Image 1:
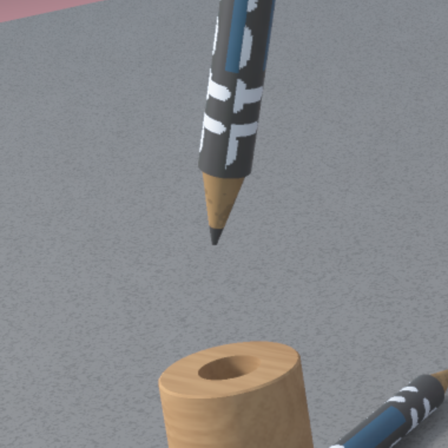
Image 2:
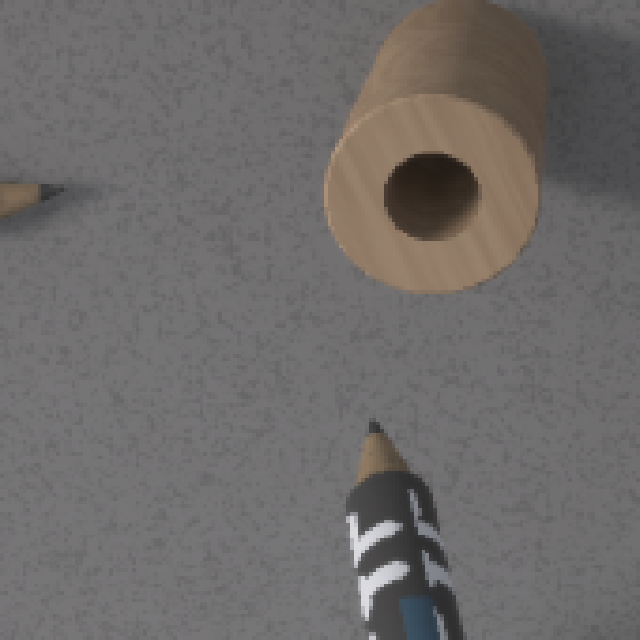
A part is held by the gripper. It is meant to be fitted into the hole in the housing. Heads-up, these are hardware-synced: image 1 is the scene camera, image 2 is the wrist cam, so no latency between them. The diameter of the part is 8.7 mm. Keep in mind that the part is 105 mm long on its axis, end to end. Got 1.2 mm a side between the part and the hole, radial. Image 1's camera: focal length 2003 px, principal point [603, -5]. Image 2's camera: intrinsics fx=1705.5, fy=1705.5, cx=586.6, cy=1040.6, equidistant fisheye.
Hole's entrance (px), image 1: [229, 367]
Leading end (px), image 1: [214, 244]
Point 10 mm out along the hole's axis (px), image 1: [221, 313]
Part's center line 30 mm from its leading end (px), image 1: [237, 74]
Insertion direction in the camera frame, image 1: [0.11, 0.97, 0.20]
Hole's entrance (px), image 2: [432, 197]
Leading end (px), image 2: [373, 422]
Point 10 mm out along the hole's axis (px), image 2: [425, 224]
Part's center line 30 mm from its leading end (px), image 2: [411, 616]
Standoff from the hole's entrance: 27.8 mm
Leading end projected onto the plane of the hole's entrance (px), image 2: [396, 324]
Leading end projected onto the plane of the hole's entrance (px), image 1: [238, 401]
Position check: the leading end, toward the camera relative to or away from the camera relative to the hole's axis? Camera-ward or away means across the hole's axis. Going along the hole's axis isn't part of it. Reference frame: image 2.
Away
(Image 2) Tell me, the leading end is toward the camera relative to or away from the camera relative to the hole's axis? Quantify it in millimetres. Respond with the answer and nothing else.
Away, 16.7 mm
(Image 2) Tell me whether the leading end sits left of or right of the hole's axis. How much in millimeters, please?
Left, 0.6 mm
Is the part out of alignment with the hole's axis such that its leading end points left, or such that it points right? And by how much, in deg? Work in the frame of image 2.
Left, 14°
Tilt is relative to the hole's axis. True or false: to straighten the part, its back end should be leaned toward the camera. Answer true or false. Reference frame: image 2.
true
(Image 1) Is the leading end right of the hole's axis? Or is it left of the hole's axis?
Right
